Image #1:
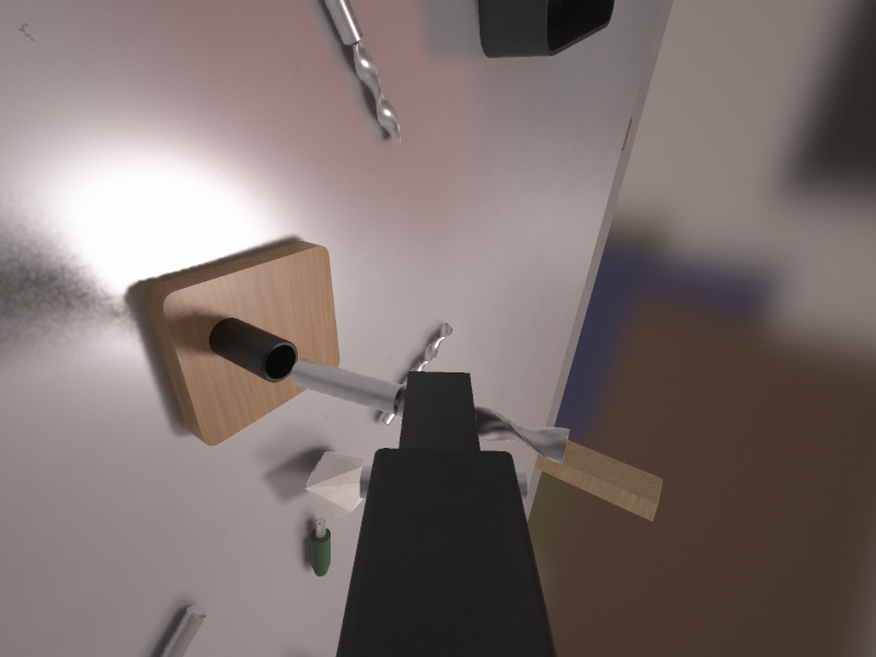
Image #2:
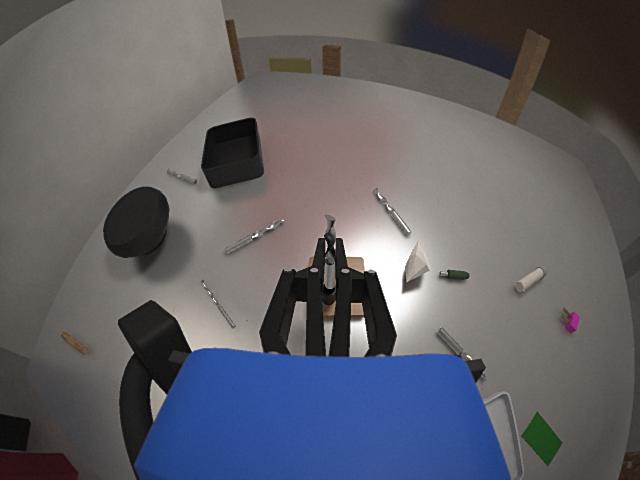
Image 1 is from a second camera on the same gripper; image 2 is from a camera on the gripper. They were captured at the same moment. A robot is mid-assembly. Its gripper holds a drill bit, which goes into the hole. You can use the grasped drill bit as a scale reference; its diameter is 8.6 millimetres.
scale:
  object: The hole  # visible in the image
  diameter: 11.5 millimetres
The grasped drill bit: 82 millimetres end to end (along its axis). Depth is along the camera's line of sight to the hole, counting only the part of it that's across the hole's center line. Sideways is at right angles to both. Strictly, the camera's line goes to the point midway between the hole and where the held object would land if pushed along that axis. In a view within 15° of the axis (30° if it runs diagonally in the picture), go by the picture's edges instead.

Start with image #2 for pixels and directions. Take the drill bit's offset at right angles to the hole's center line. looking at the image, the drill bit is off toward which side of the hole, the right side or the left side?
the right side
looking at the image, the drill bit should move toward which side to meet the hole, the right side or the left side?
the left side
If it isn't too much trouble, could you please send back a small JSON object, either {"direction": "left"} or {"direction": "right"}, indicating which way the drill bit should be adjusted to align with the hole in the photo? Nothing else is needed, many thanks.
{"direction": "left"}
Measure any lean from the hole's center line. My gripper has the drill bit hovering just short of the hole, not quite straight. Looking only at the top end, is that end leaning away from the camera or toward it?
Away from the camera.
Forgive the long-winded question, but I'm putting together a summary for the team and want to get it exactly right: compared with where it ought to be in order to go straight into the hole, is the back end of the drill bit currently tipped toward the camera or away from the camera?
Away
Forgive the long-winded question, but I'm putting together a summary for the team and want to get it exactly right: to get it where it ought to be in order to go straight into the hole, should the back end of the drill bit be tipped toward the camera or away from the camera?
Toward
